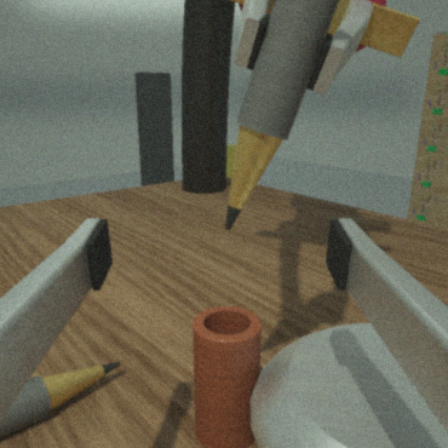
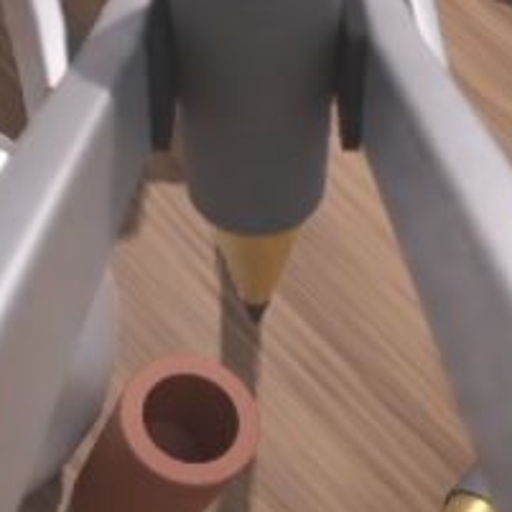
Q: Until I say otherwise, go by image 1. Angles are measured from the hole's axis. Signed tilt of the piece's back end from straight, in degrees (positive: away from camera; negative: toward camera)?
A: -2°
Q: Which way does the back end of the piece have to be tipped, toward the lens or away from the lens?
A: Away from the lens
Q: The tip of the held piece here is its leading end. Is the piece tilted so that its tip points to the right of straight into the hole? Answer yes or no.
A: no
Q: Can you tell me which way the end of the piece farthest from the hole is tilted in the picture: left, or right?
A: Right
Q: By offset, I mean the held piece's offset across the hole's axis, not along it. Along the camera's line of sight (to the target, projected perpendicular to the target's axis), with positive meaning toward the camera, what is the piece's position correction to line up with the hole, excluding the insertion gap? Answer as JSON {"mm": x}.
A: {"mm": -1}
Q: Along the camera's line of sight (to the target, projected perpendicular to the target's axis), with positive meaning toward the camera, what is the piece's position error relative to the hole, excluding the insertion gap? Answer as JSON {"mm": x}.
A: {"mm": 1}
